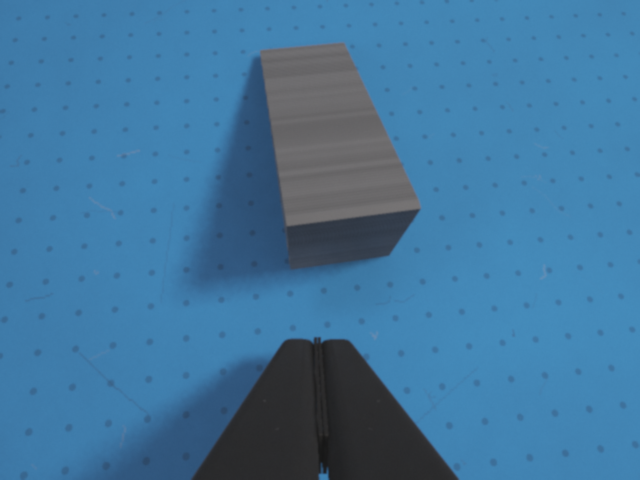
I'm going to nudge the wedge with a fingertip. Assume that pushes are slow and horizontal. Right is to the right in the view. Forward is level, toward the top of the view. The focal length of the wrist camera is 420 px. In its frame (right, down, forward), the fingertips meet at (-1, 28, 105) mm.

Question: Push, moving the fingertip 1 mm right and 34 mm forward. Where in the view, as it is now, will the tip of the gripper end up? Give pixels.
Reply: (320, 224)

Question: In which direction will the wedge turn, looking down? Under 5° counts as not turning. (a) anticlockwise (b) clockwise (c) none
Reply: c
